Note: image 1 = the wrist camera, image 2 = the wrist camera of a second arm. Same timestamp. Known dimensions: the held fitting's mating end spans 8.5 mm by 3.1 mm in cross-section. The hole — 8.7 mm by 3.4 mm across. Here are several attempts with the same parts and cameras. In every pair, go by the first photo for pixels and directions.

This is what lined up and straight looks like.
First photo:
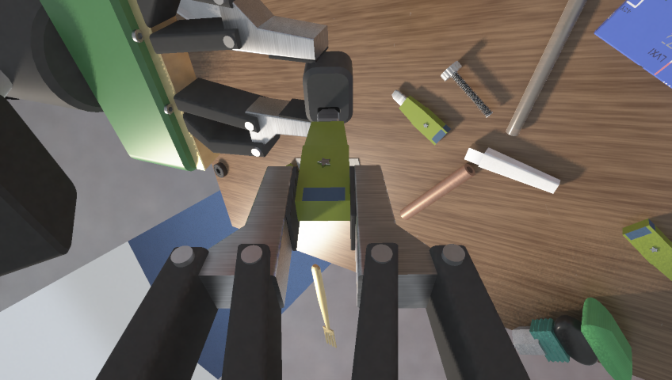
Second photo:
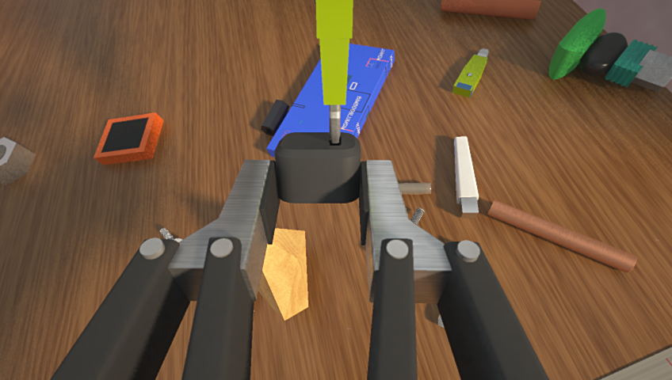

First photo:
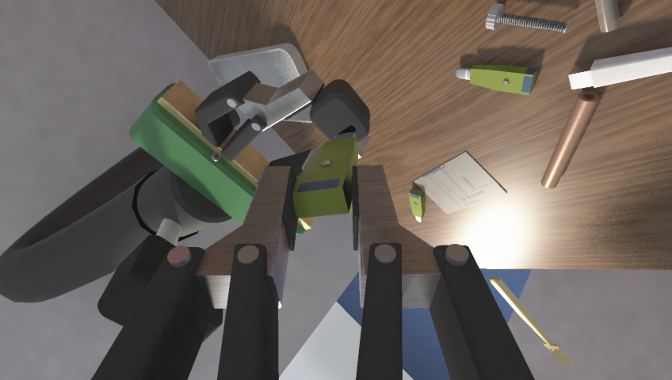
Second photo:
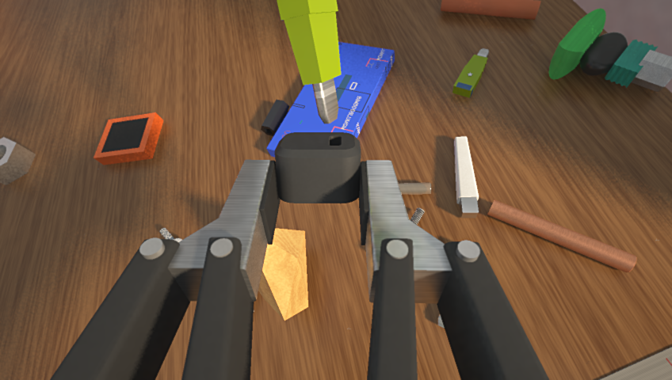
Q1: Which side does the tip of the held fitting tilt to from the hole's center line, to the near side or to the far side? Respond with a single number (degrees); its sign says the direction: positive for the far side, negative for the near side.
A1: 9
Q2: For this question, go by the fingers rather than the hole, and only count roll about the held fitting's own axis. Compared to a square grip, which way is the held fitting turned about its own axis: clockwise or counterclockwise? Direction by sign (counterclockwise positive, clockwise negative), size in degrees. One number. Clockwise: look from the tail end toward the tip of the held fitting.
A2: 12
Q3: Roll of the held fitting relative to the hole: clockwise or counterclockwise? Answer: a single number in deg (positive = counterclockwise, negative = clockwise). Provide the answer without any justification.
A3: -25
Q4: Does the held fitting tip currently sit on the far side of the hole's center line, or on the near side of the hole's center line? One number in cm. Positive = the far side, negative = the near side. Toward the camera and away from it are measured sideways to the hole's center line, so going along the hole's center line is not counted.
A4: -0.2
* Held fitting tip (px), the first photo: (346, 135)
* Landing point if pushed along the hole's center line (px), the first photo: (346, 128)

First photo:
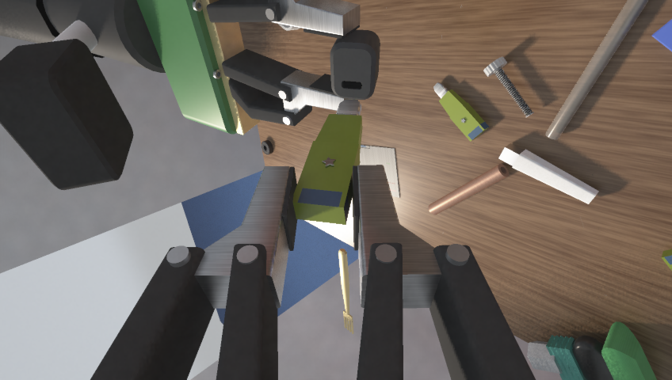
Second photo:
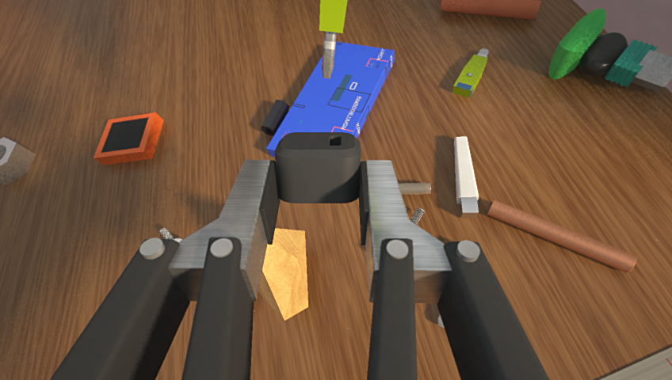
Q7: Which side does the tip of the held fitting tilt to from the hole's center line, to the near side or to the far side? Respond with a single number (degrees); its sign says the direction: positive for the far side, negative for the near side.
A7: -6
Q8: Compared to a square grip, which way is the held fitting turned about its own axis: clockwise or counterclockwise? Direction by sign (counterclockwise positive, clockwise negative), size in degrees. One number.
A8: 4
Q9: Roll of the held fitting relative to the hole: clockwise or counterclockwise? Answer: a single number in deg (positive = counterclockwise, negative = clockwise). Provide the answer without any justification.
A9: 3
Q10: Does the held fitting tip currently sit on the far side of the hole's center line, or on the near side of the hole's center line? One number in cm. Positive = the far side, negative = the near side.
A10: -0.3
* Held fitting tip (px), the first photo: (351, 101)
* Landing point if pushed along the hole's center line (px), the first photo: (359, 80)

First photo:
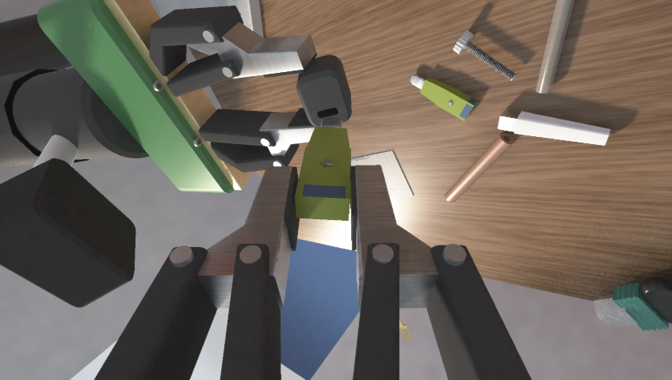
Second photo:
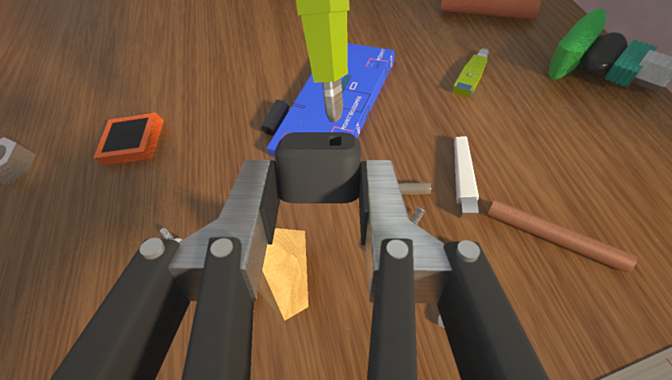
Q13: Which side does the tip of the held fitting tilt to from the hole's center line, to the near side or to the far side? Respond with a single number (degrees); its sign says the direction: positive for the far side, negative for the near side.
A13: 5
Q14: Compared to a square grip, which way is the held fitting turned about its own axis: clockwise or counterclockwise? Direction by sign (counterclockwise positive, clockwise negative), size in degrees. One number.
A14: -4
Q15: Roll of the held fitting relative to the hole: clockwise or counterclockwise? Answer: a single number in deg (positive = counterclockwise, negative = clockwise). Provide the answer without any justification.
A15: -18
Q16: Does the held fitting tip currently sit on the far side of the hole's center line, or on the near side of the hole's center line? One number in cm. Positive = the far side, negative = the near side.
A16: -0.1
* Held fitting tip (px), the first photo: (332, 119)
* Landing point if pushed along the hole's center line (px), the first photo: (332, 112)

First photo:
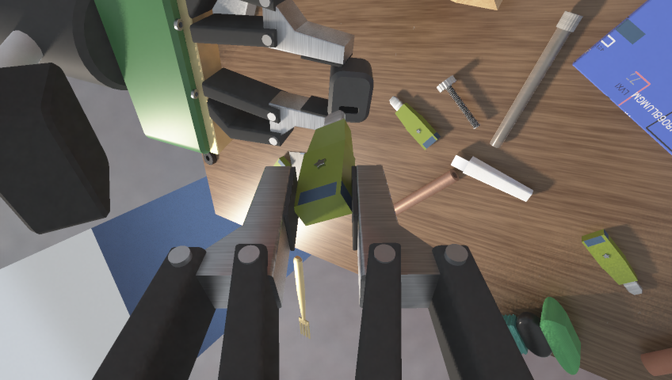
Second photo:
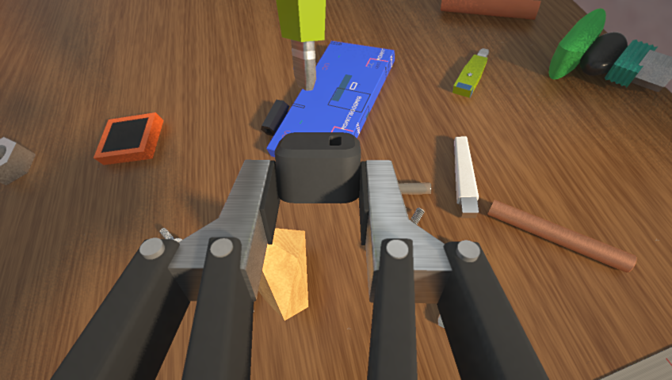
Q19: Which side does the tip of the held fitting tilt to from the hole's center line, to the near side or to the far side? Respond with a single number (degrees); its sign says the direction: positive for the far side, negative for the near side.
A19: 2
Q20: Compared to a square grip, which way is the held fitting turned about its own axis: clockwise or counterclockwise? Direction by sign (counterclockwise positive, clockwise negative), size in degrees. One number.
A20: 24
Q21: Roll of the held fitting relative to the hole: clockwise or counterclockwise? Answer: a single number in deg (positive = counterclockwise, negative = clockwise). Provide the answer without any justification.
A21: 30
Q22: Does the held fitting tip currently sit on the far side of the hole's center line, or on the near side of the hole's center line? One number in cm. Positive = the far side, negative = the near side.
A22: -0.8
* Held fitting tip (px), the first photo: (335, 114)
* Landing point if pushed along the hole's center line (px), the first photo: (336, 94)

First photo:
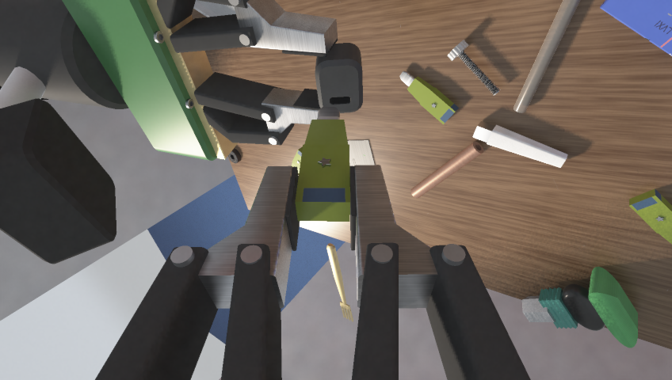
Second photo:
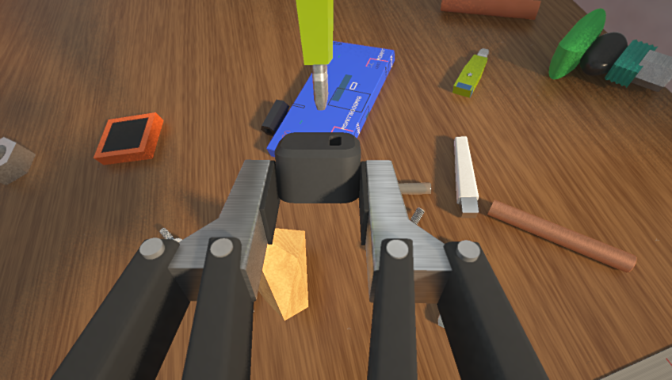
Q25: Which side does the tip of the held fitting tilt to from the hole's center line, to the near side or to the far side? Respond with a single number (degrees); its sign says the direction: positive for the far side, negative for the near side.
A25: 2
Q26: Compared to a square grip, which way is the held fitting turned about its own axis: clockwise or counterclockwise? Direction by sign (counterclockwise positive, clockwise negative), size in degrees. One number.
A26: -1
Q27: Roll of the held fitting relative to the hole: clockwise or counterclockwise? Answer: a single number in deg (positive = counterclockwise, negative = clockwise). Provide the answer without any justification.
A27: -4
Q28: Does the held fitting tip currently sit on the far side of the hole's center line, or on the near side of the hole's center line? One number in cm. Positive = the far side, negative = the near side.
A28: -0.3
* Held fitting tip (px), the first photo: (329, 109)
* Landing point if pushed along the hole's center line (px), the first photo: (329, 94)
